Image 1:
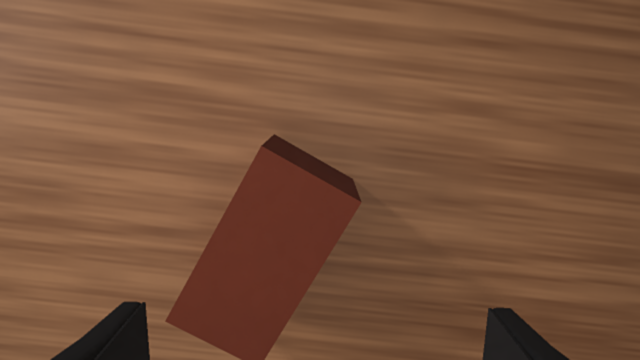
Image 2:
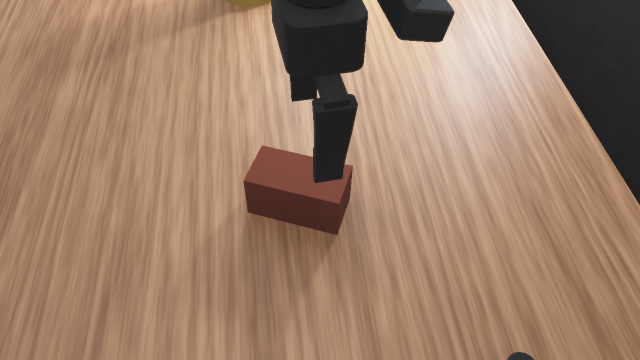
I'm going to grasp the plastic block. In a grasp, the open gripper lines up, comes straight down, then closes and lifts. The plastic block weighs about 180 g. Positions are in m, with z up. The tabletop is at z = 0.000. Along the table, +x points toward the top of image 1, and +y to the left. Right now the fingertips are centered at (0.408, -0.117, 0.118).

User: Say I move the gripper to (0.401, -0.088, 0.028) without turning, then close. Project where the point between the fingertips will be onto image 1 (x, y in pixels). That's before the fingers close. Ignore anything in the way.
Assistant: (256, 244)

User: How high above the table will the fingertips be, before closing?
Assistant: 0.028 m

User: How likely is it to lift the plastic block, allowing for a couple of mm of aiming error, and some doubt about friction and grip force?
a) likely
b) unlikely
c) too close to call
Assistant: a

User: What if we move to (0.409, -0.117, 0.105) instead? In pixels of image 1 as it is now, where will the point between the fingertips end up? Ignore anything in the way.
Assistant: (316, 311)

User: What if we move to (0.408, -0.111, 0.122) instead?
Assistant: (294, 354)
